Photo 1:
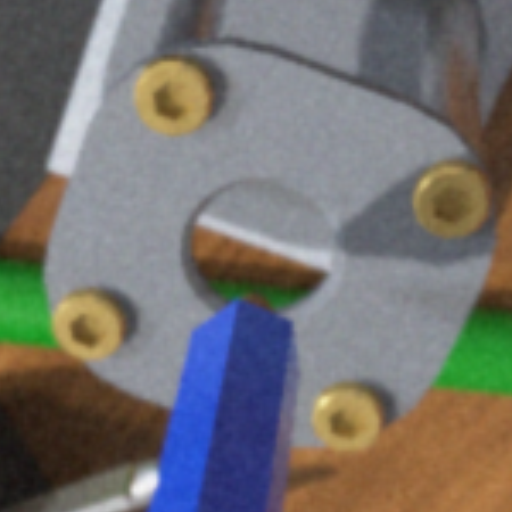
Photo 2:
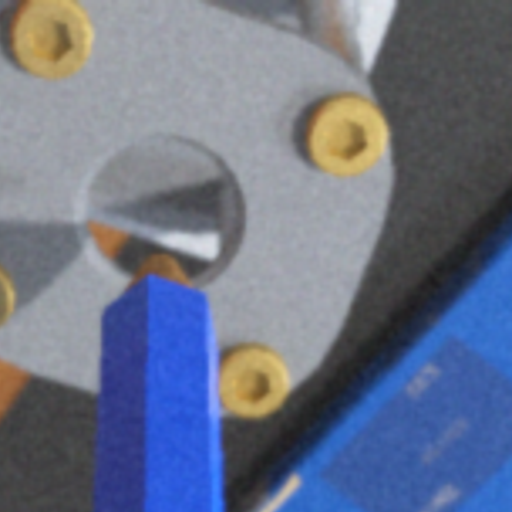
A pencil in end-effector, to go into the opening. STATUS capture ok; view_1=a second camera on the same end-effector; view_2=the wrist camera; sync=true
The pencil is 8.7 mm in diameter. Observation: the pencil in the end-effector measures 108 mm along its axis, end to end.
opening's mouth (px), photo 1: (262, 254)
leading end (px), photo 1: (256, 296)
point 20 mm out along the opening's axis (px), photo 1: (245, 378)
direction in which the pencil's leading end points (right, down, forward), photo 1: [0.12, -0.53, 0.84]
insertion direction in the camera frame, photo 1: [0.11, -0.61, 0.78]
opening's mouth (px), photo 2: (160, 218)
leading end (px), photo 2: (160, 250)
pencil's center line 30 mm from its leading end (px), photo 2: (159, 483)
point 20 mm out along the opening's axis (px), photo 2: (157, 331)
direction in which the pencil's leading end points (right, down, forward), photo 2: [-0.01, -0.69, 0.72]
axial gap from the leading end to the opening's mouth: 6.8 mm
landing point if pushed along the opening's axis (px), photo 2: (160, 215)
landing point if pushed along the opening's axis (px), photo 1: (262, 257)
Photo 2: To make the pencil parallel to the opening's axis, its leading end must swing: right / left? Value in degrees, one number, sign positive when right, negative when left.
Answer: 1
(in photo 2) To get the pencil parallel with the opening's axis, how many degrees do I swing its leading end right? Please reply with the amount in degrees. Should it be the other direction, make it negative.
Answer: 1
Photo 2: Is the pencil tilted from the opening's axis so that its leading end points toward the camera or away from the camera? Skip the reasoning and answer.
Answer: toward
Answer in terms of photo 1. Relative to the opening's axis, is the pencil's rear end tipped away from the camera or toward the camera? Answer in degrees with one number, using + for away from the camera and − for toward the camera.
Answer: -6
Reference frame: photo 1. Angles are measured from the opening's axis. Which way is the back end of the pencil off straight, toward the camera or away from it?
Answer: Toward the camera, by 6°.
